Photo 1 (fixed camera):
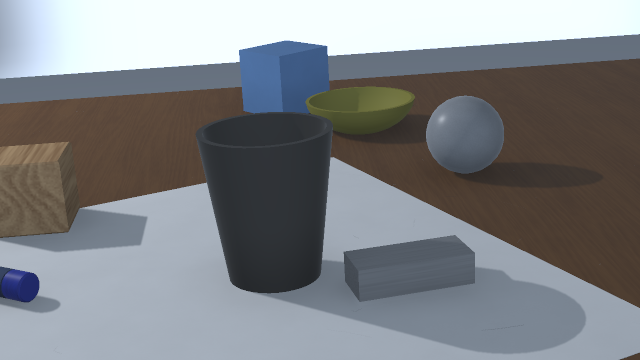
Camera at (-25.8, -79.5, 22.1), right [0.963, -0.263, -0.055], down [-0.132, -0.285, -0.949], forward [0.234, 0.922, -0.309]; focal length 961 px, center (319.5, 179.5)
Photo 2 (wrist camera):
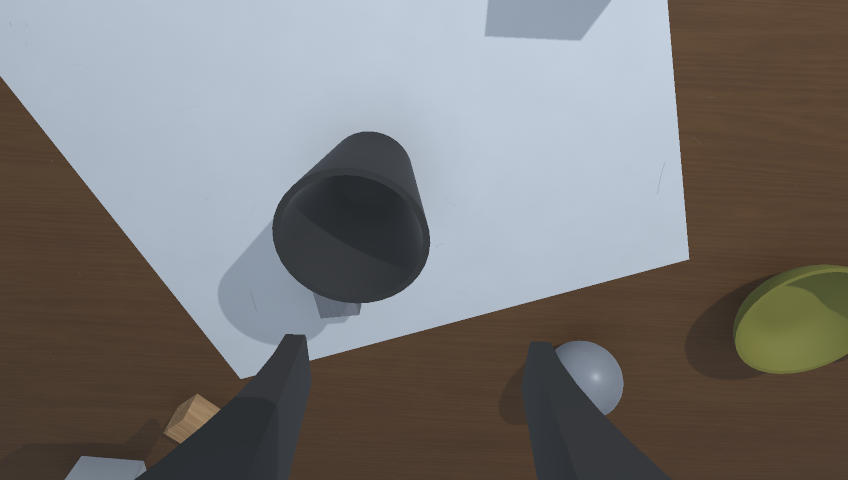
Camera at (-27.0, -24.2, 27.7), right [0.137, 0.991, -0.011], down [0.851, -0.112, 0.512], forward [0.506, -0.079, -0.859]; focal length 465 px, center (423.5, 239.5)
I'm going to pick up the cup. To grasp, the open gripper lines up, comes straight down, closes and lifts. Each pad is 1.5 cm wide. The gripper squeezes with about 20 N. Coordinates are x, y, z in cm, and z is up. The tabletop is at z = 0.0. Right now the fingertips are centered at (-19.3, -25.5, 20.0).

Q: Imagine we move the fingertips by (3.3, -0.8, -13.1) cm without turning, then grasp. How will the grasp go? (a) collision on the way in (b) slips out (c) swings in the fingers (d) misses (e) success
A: e
